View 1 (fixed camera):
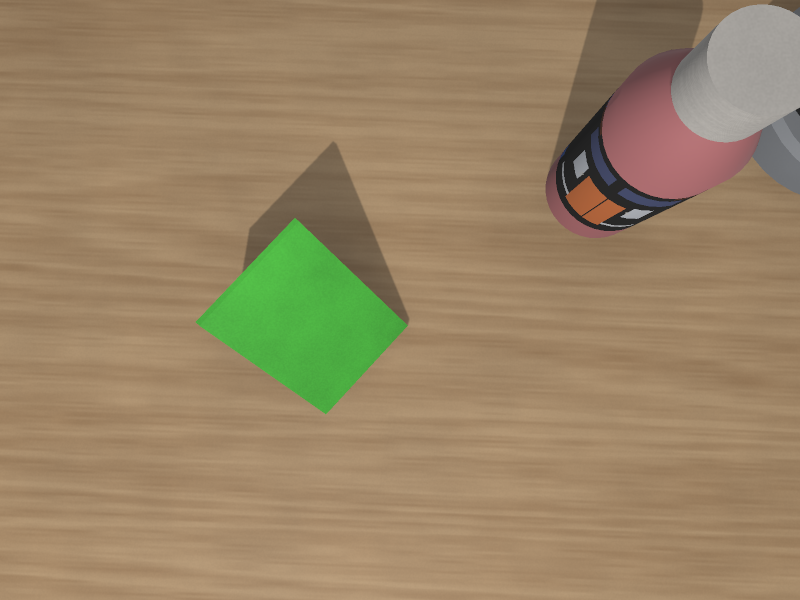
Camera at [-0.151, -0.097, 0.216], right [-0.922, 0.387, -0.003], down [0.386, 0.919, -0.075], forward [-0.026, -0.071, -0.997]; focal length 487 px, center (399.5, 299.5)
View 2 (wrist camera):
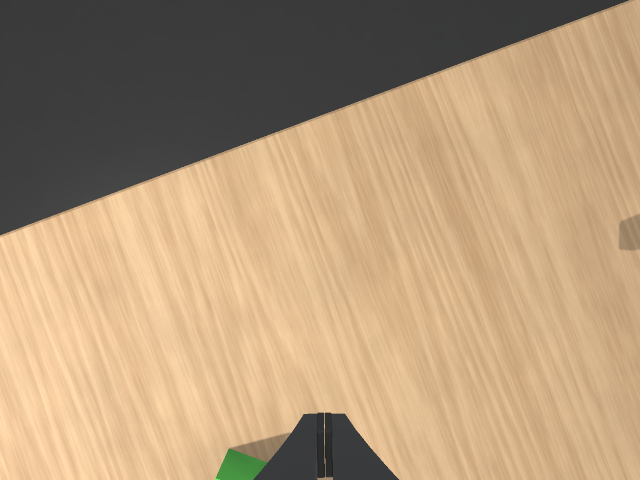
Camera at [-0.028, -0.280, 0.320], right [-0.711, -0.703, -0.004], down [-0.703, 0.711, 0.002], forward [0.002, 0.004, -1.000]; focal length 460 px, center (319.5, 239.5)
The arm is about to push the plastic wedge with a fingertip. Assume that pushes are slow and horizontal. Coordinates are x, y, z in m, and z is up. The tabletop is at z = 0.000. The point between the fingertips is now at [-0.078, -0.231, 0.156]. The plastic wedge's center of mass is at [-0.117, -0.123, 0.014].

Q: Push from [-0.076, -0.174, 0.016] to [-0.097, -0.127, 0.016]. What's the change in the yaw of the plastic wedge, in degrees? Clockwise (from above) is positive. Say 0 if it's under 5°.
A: -24
